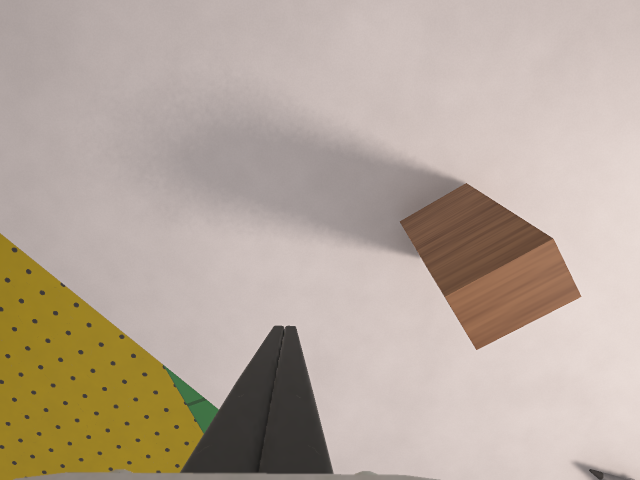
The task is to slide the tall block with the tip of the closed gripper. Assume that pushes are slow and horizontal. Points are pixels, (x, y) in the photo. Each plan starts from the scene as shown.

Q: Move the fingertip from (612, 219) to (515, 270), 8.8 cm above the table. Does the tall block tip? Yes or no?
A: Yes

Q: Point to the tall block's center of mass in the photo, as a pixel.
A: (470, 250)

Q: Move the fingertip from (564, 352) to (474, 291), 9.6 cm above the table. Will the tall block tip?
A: Yes.
